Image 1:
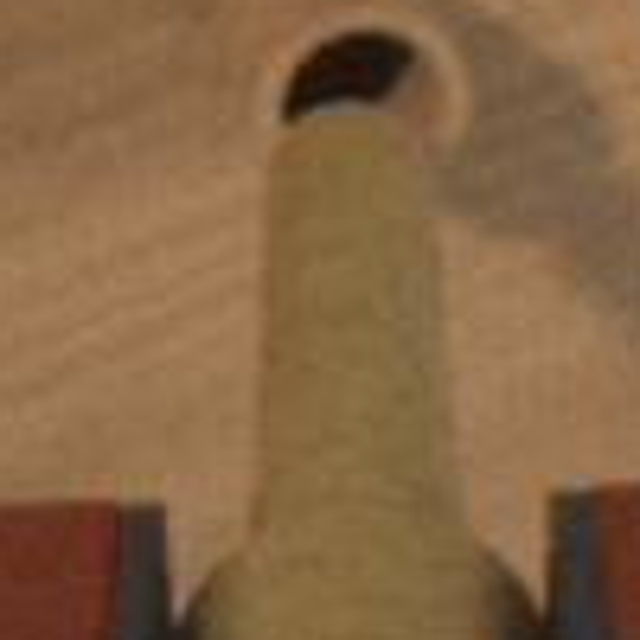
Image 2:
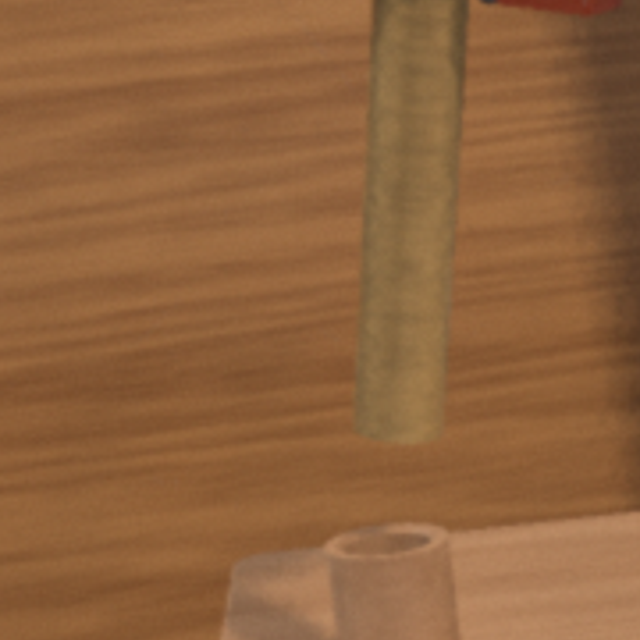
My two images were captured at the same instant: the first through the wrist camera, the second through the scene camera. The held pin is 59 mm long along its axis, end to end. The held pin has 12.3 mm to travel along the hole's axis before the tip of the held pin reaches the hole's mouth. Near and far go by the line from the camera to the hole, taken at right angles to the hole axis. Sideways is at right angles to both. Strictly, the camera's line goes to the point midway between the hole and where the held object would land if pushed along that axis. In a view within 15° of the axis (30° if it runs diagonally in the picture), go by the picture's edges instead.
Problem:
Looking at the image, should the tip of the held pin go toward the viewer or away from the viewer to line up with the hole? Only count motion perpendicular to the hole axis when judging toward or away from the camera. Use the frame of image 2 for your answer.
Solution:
Away
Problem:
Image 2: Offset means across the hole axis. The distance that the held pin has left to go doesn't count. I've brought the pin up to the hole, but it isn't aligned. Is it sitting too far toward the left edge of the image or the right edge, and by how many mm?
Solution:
The right edge, 2.6 mm
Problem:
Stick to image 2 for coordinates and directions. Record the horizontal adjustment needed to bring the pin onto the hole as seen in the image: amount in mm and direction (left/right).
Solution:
2.6 mm left
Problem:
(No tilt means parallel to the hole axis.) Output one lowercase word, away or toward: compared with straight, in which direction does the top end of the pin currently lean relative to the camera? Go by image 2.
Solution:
toward
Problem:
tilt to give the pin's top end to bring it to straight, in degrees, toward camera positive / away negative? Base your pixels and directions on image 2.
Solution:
-3.3°
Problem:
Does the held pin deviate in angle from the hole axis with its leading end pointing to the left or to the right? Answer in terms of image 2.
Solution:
Left
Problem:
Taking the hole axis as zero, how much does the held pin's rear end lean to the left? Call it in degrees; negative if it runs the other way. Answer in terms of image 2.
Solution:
-9.5
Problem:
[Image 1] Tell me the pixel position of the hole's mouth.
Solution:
(362, 109)
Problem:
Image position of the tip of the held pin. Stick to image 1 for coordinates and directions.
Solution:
(349, 181)
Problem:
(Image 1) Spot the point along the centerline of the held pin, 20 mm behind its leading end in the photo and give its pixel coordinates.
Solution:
(353, 346)
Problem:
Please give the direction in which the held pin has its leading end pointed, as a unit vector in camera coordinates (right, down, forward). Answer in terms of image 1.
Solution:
[0.02, -0.51, 0.86]
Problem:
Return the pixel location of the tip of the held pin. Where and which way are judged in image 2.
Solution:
(398, 430)
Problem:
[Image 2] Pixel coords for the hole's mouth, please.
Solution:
(386, 540)
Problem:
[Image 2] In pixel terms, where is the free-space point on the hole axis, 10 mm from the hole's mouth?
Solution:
(375, 450)
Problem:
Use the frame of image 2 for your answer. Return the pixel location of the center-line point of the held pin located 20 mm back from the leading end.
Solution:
(408, 241)
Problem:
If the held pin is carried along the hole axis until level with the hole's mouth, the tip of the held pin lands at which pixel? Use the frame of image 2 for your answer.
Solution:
(411, 542)
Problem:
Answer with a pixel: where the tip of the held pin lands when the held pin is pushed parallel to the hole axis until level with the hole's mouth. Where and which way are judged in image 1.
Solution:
(311, 101)
